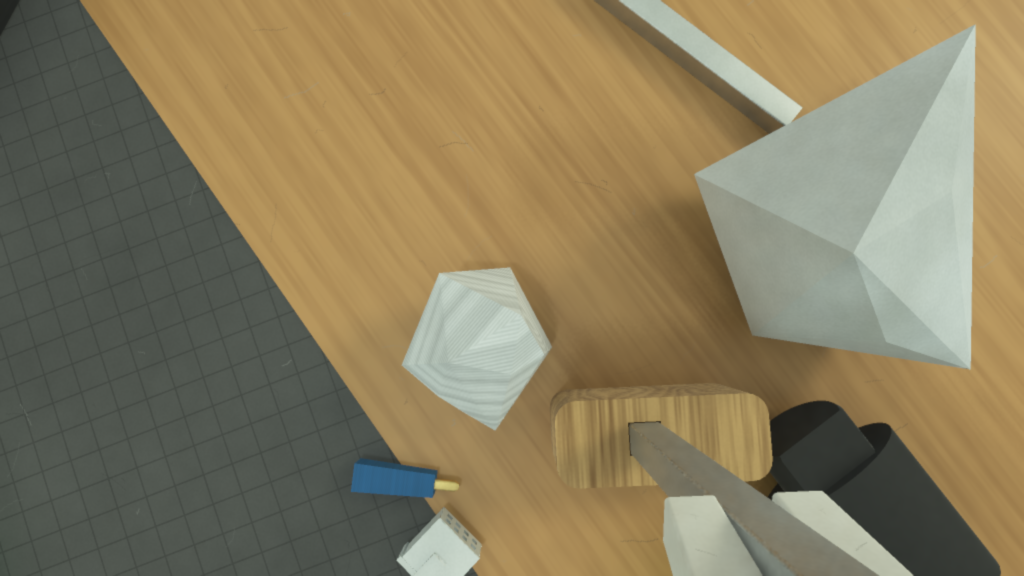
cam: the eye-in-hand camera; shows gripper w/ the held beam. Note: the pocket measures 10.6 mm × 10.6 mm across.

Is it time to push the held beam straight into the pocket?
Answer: Yes. It's lined up and straight, so slide it straight in.
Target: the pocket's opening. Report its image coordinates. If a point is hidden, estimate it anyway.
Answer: (645, 438)
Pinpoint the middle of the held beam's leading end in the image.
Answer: (645, 438)
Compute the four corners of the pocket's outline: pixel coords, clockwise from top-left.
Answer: (627, 422), (661, 421), (663, 454), (630, 456)
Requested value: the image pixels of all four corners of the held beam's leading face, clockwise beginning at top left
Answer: (629, 423), (660, 422), (662, 453), (631, 455)
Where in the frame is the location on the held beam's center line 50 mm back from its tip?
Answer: (705, 492)
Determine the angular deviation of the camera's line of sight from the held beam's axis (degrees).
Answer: 19°
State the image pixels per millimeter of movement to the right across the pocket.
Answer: 3.1
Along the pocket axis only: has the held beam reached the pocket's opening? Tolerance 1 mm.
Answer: yes
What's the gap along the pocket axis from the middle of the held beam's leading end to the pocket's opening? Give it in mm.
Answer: 0.1 mm
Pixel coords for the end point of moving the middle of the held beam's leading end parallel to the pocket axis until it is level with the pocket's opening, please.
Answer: (645, 438)
